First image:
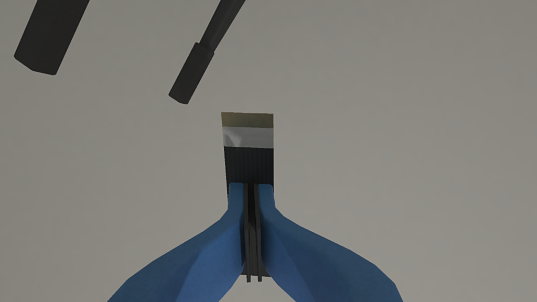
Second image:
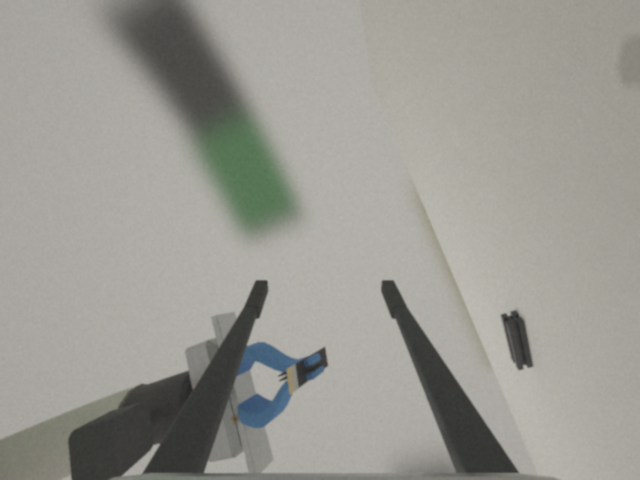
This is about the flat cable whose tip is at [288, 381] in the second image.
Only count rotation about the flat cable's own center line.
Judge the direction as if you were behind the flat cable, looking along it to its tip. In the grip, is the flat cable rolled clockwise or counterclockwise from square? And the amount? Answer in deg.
counterclockwise, 10°

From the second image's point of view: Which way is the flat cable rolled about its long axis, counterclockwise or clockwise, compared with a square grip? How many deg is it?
clockwise, 10°

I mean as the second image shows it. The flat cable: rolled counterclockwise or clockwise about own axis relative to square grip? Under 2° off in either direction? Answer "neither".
clockwise
